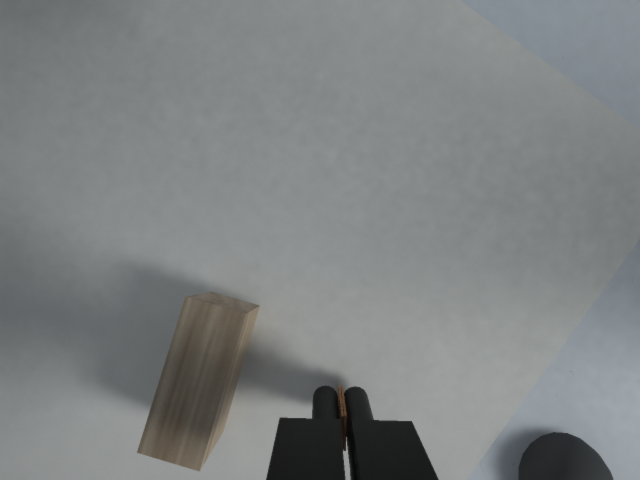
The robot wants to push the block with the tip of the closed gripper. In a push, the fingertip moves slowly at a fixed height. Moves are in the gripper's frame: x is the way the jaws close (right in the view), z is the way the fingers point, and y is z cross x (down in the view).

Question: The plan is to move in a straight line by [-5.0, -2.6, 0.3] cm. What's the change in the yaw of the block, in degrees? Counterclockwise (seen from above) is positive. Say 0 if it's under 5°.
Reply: 21
